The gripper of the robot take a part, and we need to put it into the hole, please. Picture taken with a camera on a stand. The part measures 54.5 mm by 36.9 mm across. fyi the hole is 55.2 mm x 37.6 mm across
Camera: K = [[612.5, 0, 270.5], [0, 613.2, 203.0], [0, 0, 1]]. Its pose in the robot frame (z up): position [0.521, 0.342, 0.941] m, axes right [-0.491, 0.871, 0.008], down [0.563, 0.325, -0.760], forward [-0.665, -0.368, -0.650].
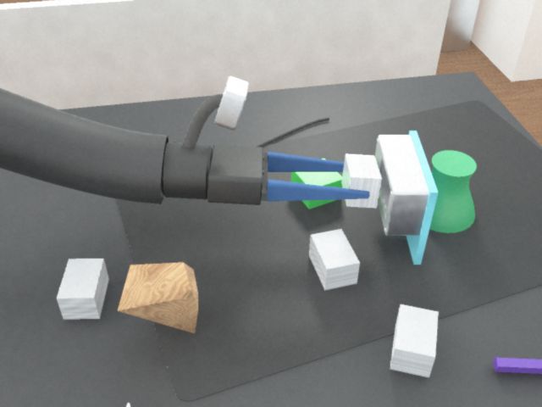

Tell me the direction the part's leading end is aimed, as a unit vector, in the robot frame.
[-0.48, 0.87, -0.06]
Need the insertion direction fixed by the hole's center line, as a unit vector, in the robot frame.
[-0.51, 0.86, 0.00]
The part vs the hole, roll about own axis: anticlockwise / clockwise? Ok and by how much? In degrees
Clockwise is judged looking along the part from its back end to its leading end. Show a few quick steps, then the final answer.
Across its leading end, its midline runs from [373, 195] to [378, 167]
Matched to the hole, that would run from [372, 193] to [378, 168]
So it's rolled about 9° anticlockwise
Answer: Anticlockwise, 9 deg
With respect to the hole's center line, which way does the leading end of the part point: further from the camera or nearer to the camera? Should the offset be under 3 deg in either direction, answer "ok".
ok
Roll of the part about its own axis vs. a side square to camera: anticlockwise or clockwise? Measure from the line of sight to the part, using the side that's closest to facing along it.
Clockwise
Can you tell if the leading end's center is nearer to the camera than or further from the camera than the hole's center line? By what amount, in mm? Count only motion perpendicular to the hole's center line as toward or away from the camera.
Hard to tell from this view: probably between 7.0 mm further and 29.0 mm further. A closer look or another angle would help.
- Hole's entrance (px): [383, 187]
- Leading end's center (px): [375, 181]
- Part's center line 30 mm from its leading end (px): [349, 179]
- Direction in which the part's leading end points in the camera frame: [1.00, 0.06, 0.03]
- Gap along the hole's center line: 6.9 mm
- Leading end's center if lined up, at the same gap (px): [377, 187]
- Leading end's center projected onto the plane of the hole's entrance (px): [381, 181]
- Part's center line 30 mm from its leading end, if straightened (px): [349, 181]
